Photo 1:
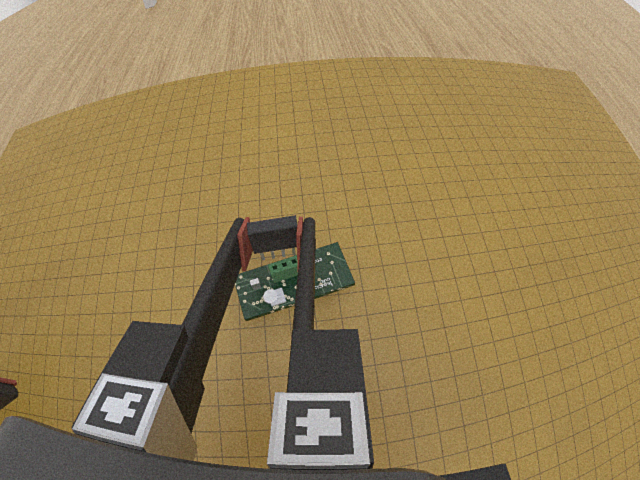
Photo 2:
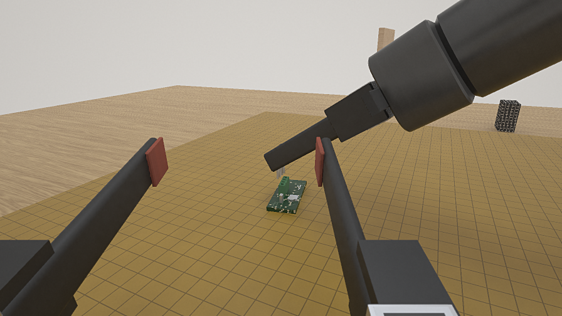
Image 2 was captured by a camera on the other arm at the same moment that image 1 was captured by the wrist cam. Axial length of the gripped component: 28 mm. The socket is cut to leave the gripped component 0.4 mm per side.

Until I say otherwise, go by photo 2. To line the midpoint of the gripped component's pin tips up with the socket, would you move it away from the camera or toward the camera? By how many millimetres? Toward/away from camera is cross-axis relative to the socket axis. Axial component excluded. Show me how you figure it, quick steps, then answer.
Photo 2: tip at (281, 175), socket at (283, 180)
Photo 1: tip at (278, 256), socket at (289, 262)
Let g be the gap along the axis, d the offset away from photo 2's camera, and s the offset to the right in photo 2
s ≈ -2.7 mm
In photo 2 it looks 4.3 mm out along the axis: 0.91 g + 0.41 d = 4.3
In photo 1 it looks -4.3 mm across the axis (right is positive): 0.95 d + 0.31 s = -4.3
Solving: g = 6.4 mm, d = -3.6 mm
Answer: 3.6 mm away
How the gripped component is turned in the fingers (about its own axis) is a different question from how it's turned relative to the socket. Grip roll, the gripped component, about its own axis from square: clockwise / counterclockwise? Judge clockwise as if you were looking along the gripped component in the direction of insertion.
counterclockwise
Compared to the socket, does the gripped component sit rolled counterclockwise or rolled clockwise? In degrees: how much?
9 degrees clockwise
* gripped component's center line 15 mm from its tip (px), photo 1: (275, 240)
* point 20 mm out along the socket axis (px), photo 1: (284, 244)
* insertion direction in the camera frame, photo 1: [0.02, 0.48, 0.88]
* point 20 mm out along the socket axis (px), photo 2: (283, 160)
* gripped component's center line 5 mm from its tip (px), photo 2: (280, 170)
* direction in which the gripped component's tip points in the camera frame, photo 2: [0.04, 0.95, 0.31]
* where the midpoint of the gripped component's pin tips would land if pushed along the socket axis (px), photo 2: (281, 182)
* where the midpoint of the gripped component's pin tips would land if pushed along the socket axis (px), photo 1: (280, 262)
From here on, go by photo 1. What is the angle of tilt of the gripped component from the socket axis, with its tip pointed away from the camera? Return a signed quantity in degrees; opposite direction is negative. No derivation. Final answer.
-2
